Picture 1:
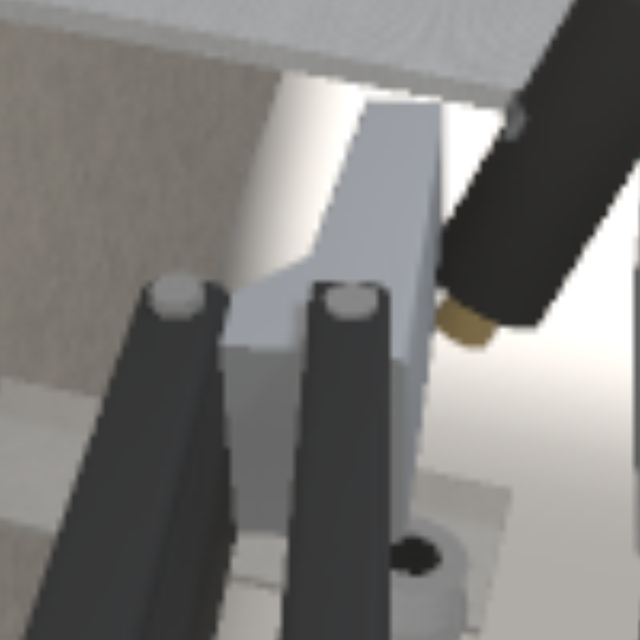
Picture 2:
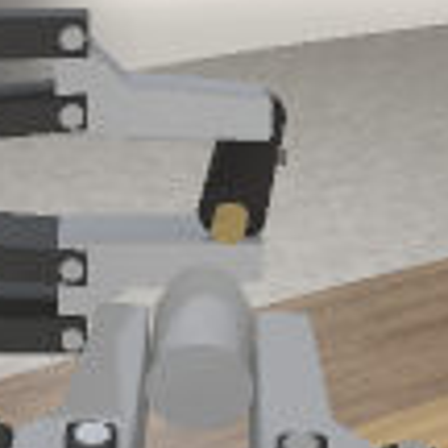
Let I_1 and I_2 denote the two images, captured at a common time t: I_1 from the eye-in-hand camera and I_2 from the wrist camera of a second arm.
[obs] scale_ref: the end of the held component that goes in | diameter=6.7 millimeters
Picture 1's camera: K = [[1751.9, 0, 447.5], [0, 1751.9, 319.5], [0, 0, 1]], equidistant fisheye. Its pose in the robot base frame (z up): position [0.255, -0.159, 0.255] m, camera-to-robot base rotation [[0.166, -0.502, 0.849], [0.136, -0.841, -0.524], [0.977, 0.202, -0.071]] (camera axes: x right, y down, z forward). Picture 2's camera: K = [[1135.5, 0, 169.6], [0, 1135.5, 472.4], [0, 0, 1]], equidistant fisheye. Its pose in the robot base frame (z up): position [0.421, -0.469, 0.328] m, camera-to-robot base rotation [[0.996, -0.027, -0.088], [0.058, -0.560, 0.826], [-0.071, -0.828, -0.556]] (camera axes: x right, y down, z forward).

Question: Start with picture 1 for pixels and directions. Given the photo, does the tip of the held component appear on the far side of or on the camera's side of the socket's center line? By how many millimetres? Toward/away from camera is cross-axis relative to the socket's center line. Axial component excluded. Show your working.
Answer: Picture 1: leading end at [459, 331], socket at [409, 553]
Picture 2: leading end at [227, 232], socket at [204, 299]
Let g be the gap along the axis, d the offset away from picture 1's camera, and s the offset to the right in picture 1
s ≈ -1.3 mm
In picture 1 it looks 24.2 mm out along the axis: 0.77 g + 0.64 d = 24.2
In picture 2 it looks 3.9 mm across the axis (right is positive): 1.0 d - 0.09 s = 3.9
Solving: g = 28.3 mm, d = 3.8 mm
So: far side, 3.8 mm
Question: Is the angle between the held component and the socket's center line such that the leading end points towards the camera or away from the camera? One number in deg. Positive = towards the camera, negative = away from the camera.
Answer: +9
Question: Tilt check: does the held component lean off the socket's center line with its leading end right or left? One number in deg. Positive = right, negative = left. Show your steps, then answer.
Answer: Leading end at [459, 331]
30 mm back along its center line: [598, 96]
If it were straight, that would be at [527, 83]
The difference has a component of 71.8 px right
At about 10.0 px/mm, that's 71.8 / 10.0 = 7.2 mm
Its rear end leans asin(7.2 / 30) = 14° that way, so its leading end points left
So: -14
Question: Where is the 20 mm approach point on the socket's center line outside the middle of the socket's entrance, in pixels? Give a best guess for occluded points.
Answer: [448, 416]
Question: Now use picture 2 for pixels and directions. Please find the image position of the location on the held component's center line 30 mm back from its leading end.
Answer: [248, 143]
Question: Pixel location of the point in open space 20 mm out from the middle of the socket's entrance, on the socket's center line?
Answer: [207, 246]
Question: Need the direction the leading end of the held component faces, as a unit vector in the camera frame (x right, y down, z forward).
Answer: [-0.19, 0.79, -0.58]
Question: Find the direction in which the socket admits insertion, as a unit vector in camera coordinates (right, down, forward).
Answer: [-0.05, 0.63, -0.77]
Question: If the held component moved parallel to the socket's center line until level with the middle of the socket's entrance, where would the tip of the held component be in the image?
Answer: [226, 304]
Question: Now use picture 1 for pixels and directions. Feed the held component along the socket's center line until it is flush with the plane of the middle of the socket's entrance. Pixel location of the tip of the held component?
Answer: [404, 530]
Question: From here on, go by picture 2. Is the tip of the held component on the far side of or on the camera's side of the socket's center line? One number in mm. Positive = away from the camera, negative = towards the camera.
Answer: +1.1
